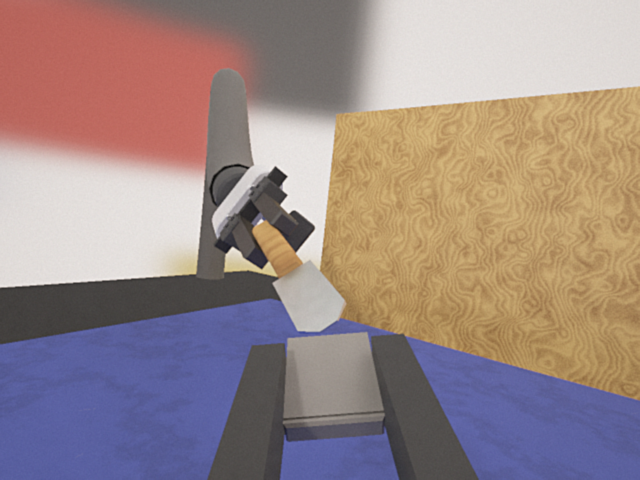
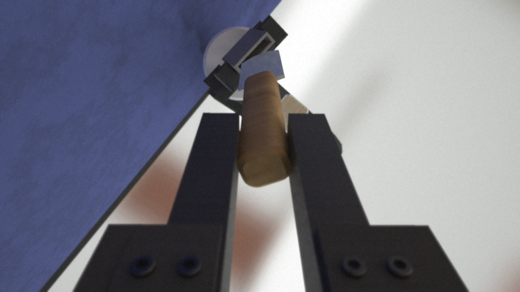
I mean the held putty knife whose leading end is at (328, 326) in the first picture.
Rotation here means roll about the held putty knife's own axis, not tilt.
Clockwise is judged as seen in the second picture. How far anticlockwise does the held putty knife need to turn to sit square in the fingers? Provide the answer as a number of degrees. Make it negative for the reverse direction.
-22
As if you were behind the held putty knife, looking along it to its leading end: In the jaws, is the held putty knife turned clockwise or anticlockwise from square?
anticlockwise
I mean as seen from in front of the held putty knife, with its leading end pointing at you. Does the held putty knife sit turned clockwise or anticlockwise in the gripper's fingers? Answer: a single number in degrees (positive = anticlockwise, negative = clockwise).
-22
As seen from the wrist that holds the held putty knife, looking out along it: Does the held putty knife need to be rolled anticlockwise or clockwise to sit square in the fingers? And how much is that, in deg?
22° clockwise
